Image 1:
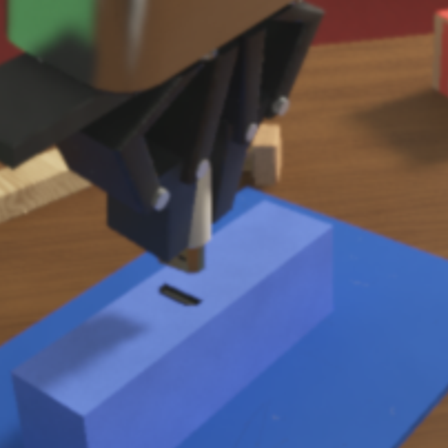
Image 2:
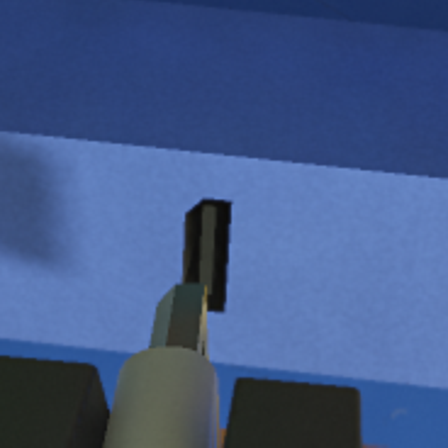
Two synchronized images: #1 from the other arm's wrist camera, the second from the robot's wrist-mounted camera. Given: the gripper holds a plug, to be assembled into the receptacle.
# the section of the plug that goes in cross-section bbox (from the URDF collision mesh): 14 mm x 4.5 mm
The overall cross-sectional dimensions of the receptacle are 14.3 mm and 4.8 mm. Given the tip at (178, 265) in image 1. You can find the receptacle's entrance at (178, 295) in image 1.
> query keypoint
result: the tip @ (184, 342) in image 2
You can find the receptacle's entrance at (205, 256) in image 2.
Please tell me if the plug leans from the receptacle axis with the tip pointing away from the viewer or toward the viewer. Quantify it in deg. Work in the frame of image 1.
Toward, 4 deg
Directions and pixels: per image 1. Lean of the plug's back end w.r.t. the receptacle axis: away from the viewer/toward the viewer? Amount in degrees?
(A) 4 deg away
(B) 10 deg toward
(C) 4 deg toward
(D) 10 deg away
A
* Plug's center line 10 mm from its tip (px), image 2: (170, 437)
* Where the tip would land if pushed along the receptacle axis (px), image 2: (204, 264)
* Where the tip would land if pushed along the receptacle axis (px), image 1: (181, 297)
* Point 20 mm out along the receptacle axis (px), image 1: (173, 233)
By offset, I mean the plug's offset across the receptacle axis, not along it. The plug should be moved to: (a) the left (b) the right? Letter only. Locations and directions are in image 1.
a
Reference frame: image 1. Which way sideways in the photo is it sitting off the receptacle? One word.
right
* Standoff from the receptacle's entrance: 10.3 mm
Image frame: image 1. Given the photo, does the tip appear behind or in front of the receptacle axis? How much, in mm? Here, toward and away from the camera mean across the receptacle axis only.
In front, 0.8 mm
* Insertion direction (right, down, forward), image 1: [0.04, 0.90, 0.44]
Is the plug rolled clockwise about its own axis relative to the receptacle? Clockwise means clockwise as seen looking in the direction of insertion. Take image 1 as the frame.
No
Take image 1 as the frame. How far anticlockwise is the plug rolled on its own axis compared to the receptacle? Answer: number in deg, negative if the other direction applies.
+5
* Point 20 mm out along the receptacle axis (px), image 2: (162, 423)
